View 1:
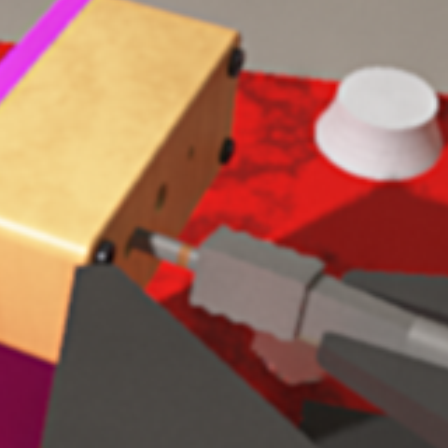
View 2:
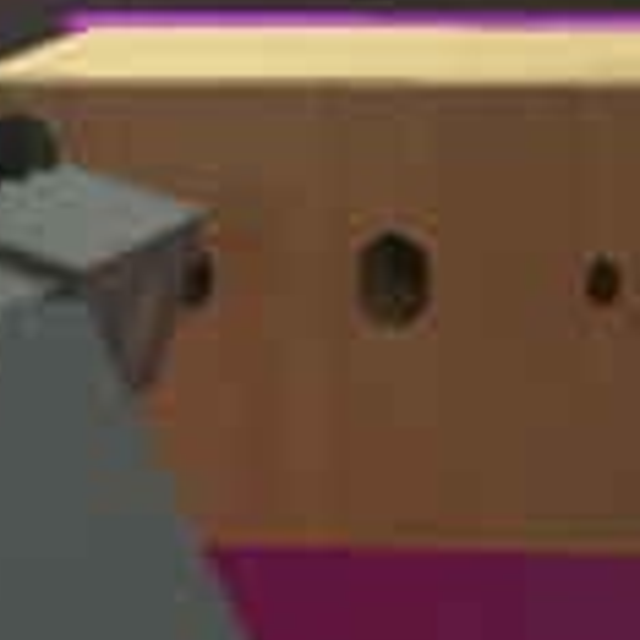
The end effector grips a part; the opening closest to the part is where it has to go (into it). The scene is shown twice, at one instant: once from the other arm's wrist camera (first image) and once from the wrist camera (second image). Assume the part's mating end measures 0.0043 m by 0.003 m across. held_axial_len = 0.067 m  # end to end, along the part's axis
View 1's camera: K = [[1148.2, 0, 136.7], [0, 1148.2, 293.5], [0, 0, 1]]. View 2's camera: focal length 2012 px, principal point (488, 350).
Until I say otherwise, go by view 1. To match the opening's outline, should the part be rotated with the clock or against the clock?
against
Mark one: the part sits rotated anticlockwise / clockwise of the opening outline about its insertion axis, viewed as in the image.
clockwise
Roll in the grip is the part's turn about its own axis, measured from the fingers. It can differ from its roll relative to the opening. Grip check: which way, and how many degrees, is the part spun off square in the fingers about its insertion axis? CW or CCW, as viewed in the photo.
CW 17.3°
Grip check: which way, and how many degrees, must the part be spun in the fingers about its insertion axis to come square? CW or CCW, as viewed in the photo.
CCW 17.3°
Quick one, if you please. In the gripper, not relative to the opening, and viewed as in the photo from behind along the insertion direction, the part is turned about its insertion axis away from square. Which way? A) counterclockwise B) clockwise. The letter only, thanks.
B
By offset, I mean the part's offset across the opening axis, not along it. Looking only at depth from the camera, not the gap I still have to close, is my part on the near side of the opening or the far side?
It's on the near side.
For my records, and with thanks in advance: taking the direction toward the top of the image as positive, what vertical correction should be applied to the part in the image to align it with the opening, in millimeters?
-2.1 mm
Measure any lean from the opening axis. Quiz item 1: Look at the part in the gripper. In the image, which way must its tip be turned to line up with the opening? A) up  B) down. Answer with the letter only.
B
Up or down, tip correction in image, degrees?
Down 1.7°
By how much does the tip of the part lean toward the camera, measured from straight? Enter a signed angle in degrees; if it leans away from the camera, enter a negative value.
-5.2°
